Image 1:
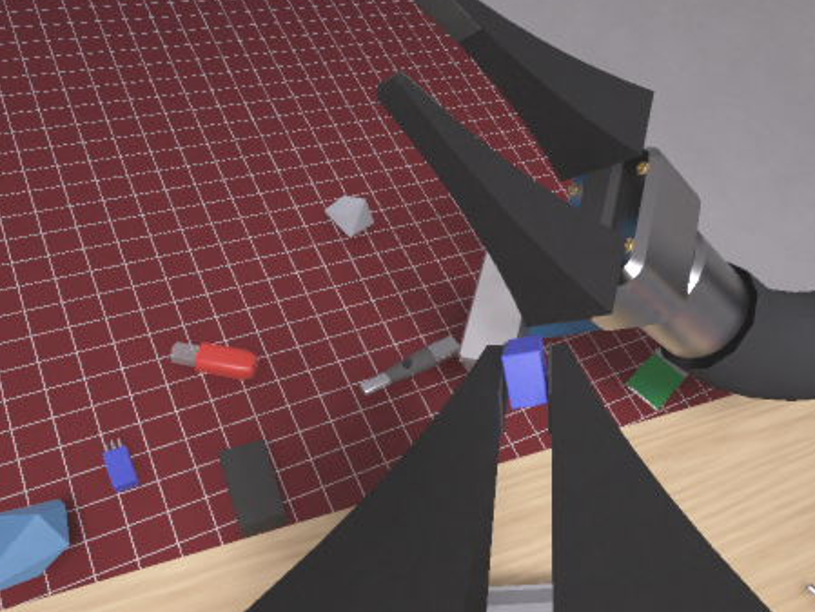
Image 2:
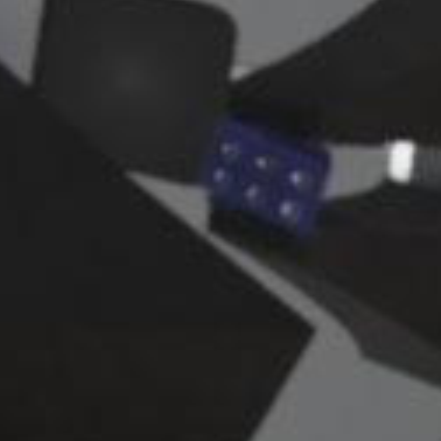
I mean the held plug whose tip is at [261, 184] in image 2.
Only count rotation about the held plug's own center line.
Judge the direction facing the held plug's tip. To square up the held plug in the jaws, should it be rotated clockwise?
no
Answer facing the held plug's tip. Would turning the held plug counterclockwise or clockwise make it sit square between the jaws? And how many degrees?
counterclockwise, 9°
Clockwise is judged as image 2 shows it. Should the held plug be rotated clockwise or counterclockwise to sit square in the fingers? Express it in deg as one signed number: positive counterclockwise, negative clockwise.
9
